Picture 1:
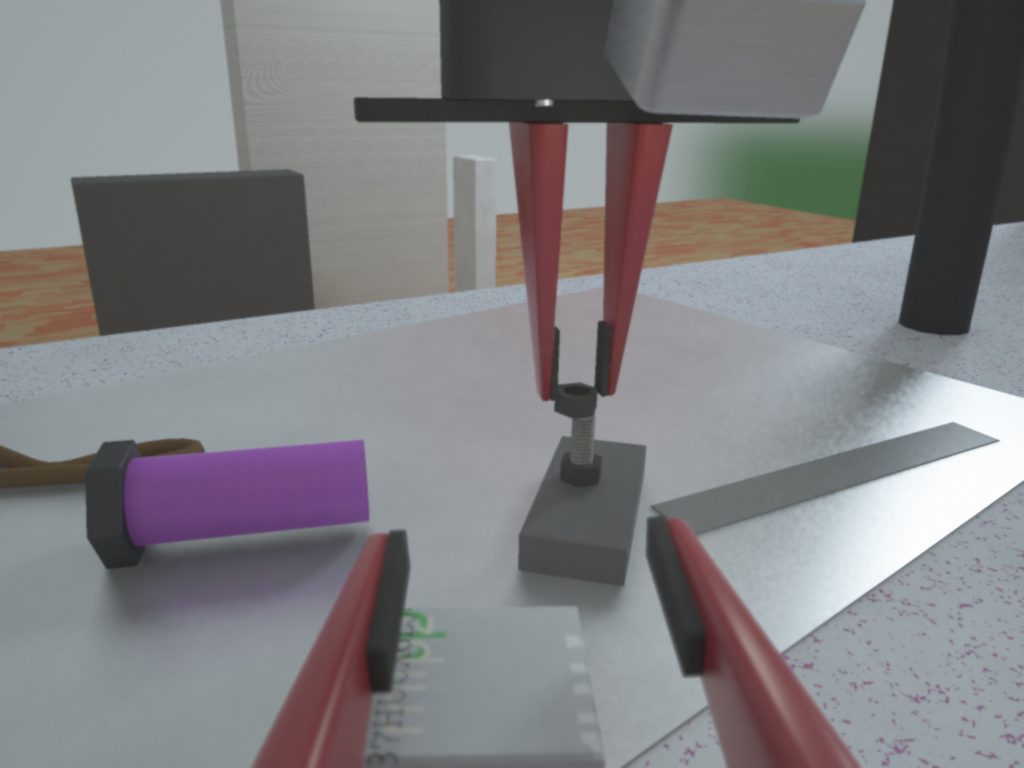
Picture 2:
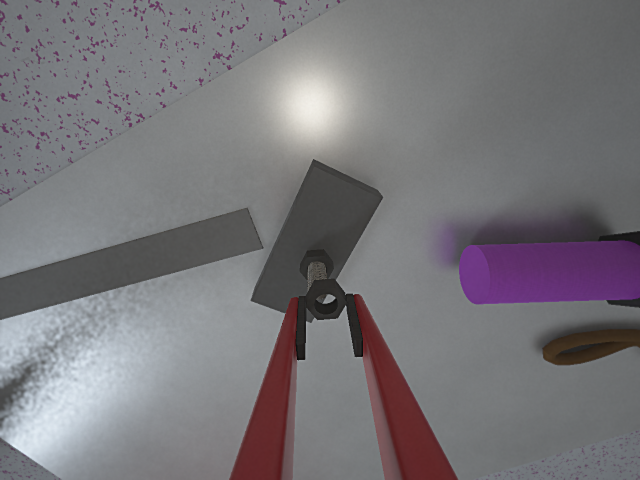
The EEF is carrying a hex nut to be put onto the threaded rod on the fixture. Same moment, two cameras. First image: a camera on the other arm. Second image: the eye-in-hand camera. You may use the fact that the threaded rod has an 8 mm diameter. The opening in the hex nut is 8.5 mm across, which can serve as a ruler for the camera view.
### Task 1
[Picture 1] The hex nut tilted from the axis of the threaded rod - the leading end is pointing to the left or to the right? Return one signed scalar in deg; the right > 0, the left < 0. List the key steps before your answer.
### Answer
Leading end at (575, 409)
10 mm back along its center line: (577, 381)
If it were straight, that would be at (576, 381)
The difference has a component of 0.2 px to the right
At about 3.15 px/mm, that's 0.2 / 3.15 = 0.1 mm
Its rear end leans asin(0.1 / 10) = 1° that way, so its leading end points to the left
=> -1

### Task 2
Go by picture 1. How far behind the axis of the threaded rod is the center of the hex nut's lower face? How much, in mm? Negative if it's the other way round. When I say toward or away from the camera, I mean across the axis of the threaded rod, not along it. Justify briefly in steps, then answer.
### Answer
Picture 1: leading end at (575, 409), threaded rod at (583, 413)
Picture 2: leading end at (325, 293), threaded rod at (317, 291)
Let g be the gap along the axis, d the offset away from picture 1's camera, and s the offset to the right in picture 1
s ≈ -2.7 mm
In picture 1 it looks 1.0 mm out along the axis: 0.92 g + 0.39 d = 1.0
In picture 2 it looks 0.9 mm out along the axis: 0.55 g + 0.79 d - 0.27 s = 0.9
Solving: g = 1.4 mm, d = -0.8 mm
=> -0.8

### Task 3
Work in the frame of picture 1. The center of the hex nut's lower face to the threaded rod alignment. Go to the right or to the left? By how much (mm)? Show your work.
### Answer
Leading end at (575, 409), threaded rod at (583, 413)
Gap along the axis ≈ 1.5 mm
Pushed straight on, it lands at (575, 414)
Its miss has a component of 8.5 px to the left
Scale that way ≈ 3.09 px/mm
Offset = 8.5 / 3.09 = 2.8 mm
=> right, 2.8 mm
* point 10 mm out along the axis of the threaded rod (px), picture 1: (585, 384)
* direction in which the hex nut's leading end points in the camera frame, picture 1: [-0.02, 0.93, 0.38]
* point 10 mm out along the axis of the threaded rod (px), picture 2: (318, 307)
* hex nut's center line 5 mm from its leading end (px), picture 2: (326, 301)
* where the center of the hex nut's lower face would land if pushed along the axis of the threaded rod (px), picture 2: (325, 291)
